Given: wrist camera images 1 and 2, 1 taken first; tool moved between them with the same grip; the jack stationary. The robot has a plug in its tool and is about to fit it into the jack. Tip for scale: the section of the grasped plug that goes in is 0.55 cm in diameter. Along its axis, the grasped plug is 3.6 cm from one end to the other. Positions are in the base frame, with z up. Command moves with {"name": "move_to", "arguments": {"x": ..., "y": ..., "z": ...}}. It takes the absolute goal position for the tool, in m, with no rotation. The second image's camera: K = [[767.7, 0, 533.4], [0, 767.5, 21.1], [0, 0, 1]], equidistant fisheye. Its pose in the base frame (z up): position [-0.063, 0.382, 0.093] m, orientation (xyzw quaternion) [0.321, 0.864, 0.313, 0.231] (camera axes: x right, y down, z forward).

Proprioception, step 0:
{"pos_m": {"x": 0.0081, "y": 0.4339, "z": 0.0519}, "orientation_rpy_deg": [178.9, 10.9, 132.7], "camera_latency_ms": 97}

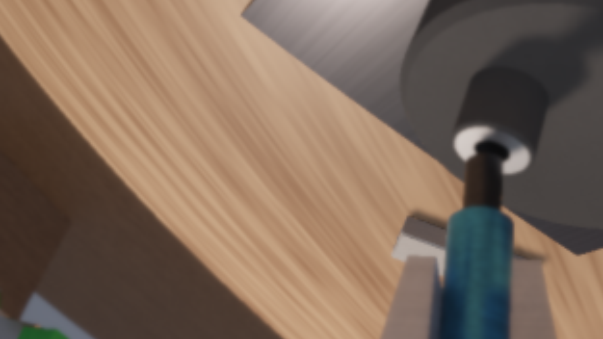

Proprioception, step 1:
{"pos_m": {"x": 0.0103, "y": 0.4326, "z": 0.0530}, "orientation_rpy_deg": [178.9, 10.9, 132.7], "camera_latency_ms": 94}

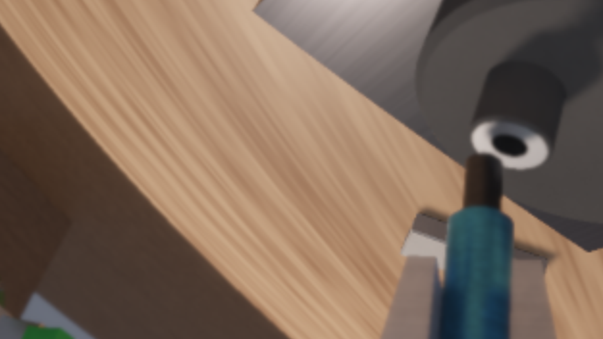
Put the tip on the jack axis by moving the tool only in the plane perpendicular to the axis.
{"name": "move_to", "arguments": {"x": 0.0078, "y": 0.4344, "z": 0.0530}}
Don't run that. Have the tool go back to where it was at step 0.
{"name": "move_to", "arguments": {"x": 0.0081, "y": 0.4339, "z": 0.0519}}
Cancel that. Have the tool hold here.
{"name": "move_to", "arguments": {"x": 0.0103, "y": 0.4326, "z": 0.0530}}
